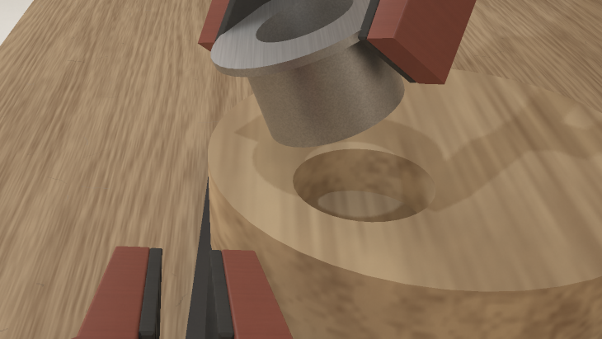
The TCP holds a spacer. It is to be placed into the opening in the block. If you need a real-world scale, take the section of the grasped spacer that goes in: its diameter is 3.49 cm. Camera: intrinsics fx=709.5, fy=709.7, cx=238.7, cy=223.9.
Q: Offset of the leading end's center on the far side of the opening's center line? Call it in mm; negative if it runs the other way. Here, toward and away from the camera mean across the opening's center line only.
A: 5.5
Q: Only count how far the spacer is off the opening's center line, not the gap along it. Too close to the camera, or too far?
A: Too far.
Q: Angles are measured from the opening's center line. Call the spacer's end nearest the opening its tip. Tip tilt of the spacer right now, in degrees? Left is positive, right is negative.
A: -21°
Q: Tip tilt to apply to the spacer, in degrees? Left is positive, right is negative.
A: +21°
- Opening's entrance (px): [363, 182]
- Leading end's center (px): [335, 107]
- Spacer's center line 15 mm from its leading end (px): [316, 54]
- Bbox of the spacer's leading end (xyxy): [270, 72, 404, 147]
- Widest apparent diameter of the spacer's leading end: 141 px
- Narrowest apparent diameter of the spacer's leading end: 60 px
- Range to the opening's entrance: 18.5 cm
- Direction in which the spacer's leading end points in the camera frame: [0.37, 0.77, 0.52]
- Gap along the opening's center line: 17.7 mm
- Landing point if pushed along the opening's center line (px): [330, 169]
